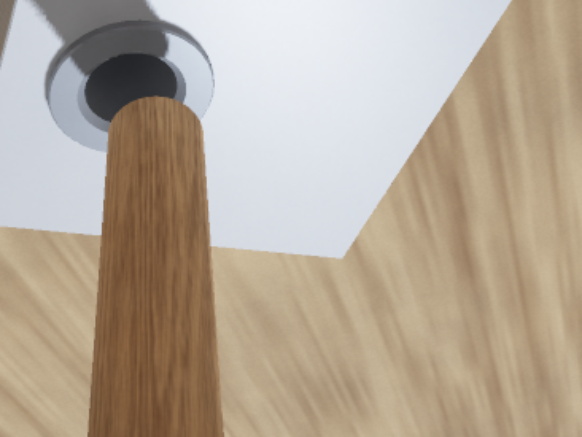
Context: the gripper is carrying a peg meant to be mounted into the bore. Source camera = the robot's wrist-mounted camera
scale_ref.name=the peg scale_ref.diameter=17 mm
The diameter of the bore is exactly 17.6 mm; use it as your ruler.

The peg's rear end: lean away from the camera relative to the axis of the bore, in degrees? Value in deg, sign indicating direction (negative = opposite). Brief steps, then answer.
If it were straight, the peg would be seen about 44° from end-on
It's seen about 34° from end-on
Its rear end leans 44 - 34 = 10° towards the camera, so its leading end points away from the camera
Answer: -10
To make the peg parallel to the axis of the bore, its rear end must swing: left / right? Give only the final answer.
Right
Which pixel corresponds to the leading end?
[155, 137]
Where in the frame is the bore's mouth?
[132, 95]
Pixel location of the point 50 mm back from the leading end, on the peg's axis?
[155, 341]
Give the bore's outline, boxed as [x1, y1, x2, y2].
[85, 58, 178, 129]
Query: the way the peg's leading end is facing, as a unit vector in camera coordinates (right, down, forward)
[0.00, -0.60, 0.80]
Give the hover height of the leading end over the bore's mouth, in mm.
13.0 mm
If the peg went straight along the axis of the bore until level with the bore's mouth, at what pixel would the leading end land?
[146, 89]
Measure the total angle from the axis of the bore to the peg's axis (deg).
13°
